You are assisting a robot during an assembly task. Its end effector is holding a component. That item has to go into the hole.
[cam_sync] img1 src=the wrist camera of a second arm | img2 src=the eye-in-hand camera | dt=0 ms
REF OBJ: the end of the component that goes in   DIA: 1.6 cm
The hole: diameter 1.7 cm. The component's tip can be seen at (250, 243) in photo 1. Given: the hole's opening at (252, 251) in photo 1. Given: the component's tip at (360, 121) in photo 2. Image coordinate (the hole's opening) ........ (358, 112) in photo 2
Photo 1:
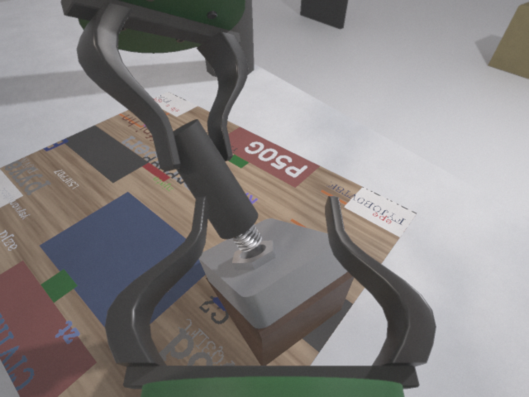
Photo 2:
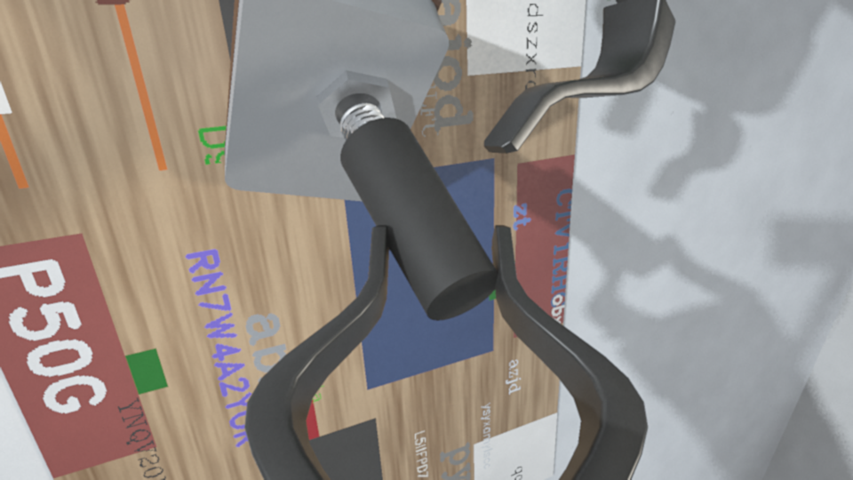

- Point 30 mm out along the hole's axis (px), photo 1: (235, 206)
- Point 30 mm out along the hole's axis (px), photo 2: (371, 173)
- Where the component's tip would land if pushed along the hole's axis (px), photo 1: (253, 251)
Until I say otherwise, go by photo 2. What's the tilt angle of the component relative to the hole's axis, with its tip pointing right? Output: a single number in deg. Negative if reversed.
-14
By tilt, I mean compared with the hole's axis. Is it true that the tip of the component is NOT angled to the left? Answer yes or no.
no
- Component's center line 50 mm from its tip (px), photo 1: (206, 175)
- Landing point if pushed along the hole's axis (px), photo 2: (358, 110)
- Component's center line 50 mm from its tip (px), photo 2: (421, 224)
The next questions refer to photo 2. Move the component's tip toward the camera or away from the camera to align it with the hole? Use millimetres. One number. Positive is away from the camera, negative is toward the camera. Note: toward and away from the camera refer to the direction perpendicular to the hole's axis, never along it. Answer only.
0.9
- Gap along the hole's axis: 5.6 mm
